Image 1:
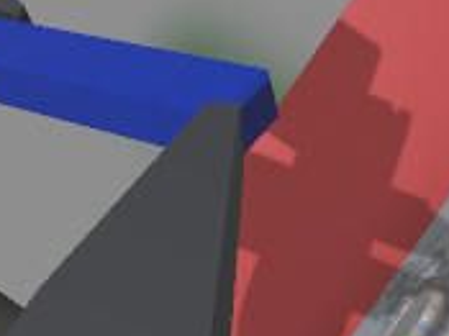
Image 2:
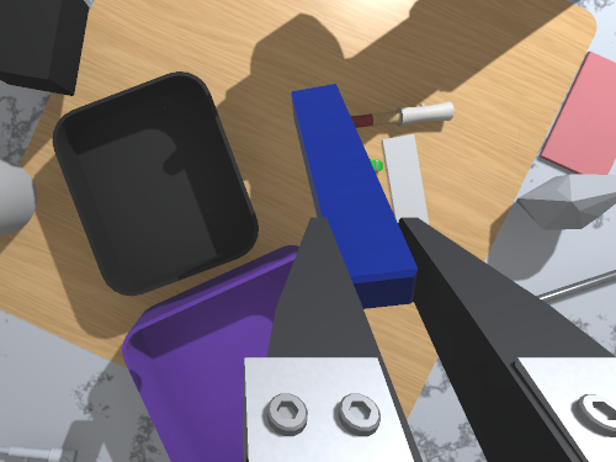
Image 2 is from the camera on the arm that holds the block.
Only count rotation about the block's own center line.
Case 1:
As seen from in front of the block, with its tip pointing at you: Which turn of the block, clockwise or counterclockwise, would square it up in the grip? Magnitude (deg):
11° counterclockwise

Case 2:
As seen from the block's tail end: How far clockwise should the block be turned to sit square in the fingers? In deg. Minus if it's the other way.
11

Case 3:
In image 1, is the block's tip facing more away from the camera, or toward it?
toward
